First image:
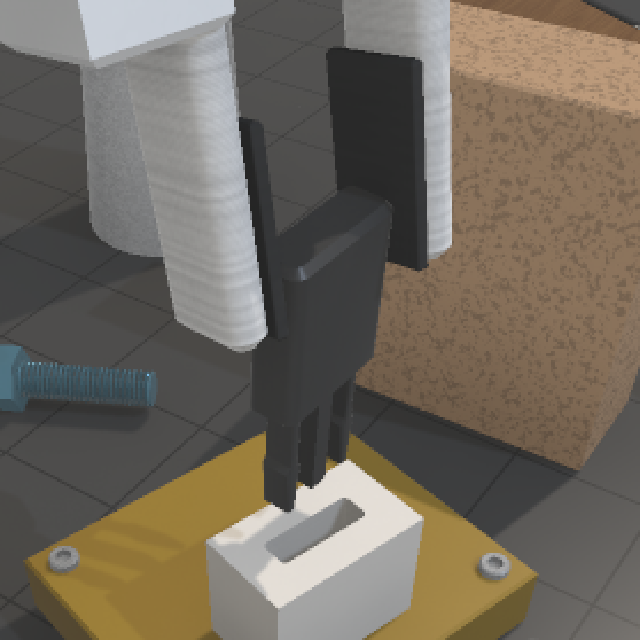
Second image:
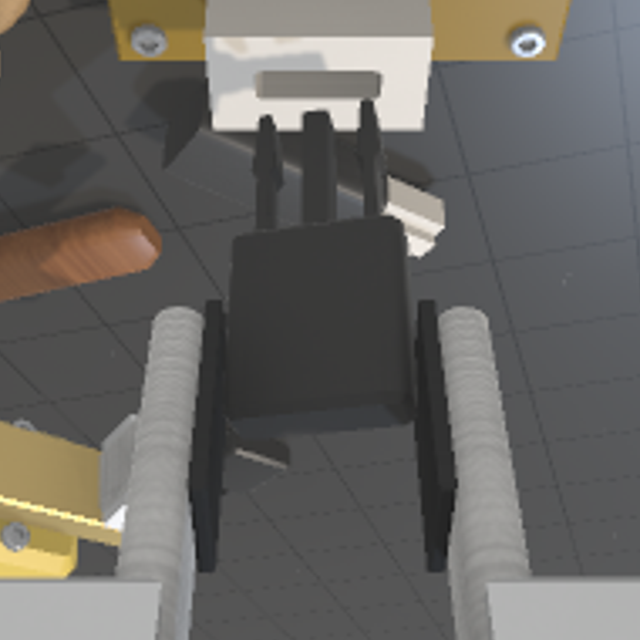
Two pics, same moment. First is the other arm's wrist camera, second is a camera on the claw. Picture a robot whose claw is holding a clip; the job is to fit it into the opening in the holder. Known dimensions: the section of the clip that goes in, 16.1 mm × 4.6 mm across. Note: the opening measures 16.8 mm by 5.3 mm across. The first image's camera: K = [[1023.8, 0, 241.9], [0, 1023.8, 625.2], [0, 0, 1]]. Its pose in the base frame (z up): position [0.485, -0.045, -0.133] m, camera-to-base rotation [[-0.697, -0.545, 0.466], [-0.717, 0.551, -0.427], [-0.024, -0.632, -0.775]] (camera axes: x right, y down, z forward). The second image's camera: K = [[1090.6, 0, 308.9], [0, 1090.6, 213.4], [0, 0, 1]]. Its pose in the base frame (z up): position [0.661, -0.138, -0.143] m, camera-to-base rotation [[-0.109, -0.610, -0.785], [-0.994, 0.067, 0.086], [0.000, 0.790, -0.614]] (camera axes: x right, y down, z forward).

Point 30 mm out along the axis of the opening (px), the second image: [319, 271]
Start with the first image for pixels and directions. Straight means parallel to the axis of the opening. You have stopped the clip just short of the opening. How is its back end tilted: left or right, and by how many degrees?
Right, 1.8°
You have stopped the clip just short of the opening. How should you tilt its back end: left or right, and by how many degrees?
Left, 1.8°
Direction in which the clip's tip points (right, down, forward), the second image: [0.00, -0.82, 0.57]
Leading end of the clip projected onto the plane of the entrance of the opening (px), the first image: [304, 519]
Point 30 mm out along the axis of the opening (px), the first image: [322, 367]
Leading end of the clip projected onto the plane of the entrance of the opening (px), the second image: [318, 71]
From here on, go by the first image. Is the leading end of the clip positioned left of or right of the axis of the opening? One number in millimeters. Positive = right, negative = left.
-2
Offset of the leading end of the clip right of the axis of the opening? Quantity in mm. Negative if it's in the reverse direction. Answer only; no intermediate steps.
-2
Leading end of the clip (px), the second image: [319, 119]
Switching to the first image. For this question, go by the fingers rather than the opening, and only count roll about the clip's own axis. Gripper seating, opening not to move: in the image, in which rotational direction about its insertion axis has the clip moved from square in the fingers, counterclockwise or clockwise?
Counterclockwise
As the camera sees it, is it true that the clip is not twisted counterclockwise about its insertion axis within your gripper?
No
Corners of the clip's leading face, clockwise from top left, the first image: [263, 499], [321, 445], [346, 458], [288, 513]
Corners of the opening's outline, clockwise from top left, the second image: [254, 71], [382, 71], [380, 99], [255, 99]
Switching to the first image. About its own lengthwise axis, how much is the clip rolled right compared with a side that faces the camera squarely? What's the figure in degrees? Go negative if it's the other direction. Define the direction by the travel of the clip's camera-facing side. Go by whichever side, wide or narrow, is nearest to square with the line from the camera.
-33.3
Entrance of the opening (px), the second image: [318, 85]
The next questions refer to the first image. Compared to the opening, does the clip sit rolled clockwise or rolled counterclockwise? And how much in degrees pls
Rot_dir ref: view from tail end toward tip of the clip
Counterclockwise, 13.5°
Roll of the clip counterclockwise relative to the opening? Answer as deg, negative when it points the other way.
+13.5
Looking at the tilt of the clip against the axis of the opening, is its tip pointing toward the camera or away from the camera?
Away
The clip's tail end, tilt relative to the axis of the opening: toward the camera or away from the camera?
Toward
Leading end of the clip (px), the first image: [305, 478]
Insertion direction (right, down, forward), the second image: [0.00, -0.79, 0.61]
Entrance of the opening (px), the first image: [315, 529]
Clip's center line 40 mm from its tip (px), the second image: [320, 413]
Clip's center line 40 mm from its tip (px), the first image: [324, 233]
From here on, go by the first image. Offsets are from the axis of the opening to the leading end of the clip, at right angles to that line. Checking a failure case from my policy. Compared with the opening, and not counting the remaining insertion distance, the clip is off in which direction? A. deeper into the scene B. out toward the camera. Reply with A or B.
A
